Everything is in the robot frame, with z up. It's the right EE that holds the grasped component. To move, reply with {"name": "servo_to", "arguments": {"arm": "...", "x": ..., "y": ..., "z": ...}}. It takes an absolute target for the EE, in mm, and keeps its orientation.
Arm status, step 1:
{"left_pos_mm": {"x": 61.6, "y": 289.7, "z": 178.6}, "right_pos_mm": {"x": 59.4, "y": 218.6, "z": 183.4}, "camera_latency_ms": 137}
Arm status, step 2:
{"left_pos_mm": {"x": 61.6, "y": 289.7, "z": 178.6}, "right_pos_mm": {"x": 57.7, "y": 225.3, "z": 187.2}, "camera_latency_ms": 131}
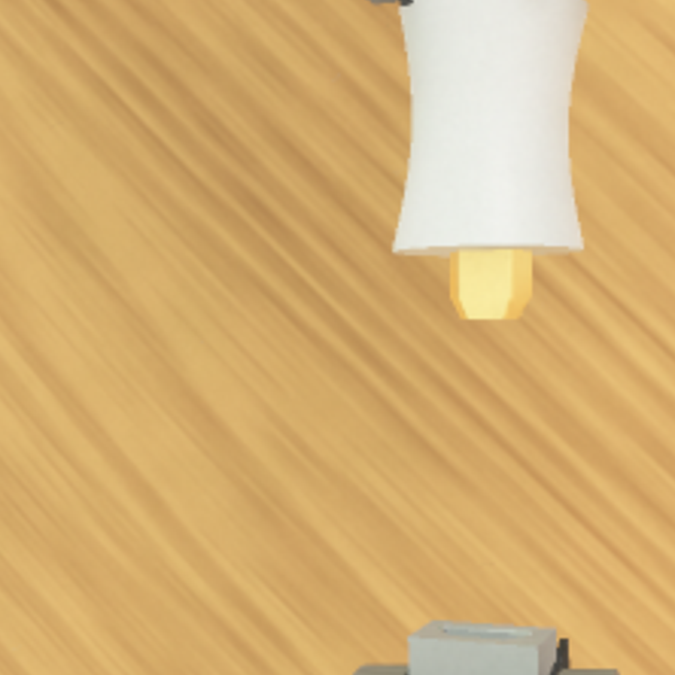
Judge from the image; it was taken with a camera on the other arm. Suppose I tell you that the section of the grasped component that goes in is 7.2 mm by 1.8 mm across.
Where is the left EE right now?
{"x": 61.6, "y": 289.7, "z": 178.6}
